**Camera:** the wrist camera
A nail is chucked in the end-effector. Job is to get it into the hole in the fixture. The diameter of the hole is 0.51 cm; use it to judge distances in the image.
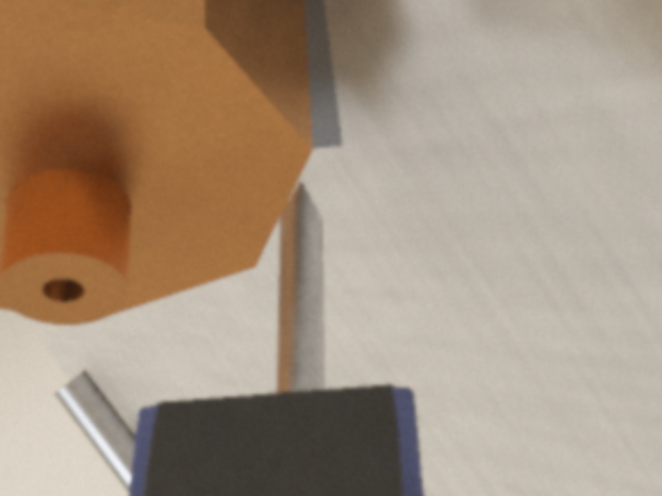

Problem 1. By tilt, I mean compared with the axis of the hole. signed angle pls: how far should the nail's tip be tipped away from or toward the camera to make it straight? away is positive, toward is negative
-18°
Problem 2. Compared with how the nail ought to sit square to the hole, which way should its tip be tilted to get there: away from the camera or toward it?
Toward it
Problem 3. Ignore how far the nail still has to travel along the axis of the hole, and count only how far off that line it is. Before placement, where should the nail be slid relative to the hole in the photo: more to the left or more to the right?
It should be slid more to the left.
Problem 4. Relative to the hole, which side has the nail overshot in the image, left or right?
Right
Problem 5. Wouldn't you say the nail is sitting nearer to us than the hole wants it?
Yes
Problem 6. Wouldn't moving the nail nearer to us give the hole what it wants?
No
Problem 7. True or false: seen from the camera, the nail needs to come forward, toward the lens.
False
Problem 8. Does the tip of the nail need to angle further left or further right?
Further left
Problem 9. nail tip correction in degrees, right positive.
-3
